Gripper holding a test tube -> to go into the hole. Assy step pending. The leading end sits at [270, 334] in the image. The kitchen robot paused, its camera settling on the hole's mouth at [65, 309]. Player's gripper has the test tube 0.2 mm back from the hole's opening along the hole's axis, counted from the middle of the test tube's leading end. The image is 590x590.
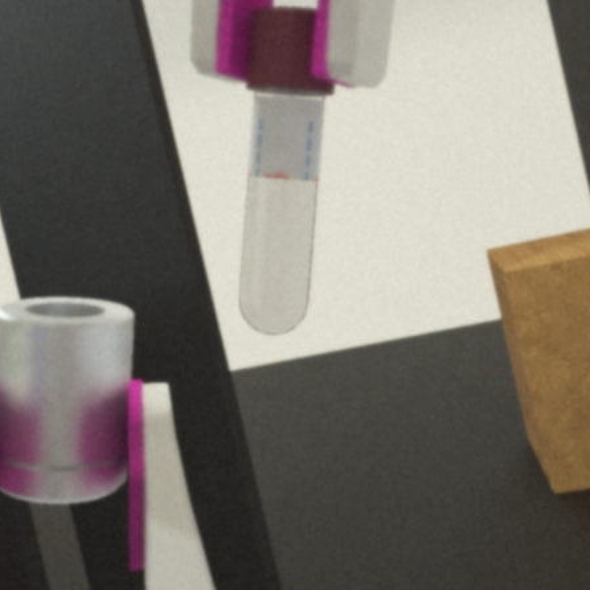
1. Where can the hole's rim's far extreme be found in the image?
[69, 302]

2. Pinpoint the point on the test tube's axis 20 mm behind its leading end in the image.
[282, 187]

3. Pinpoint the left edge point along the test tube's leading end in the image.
[263, 333]

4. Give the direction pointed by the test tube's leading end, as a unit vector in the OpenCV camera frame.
[-0.08, 1.00, 0.03]

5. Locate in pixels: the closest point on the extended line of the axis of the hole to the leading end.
[65, 308]

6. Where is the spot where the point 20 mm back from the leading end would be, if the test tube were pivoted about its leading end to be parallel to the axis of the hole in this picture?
[279, 187]

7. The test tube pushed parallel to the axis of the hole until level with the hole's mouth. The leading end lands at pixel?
[270, 335]

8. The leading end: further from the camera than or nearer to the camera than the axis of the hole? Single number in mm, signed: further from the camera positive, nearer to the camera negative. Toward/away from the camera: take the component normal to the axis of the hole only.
-12.0

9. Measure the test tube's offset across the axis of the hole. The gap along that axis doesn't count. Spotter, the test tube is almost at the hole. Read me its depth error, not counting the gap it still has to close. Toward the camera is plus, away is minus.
+12.0 mm

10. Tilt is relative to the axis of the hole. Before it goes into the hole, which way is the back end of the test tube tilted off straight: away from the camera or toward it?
The back end is tilted 3° away from the camera.

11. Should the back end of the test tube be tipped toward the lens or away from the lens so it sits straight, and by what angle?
Toward the lens, 3°

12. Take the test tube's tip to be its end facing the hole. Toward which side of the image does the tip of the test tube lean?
Left

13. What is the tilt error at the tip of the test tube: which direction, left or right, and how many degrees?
Left, 2°
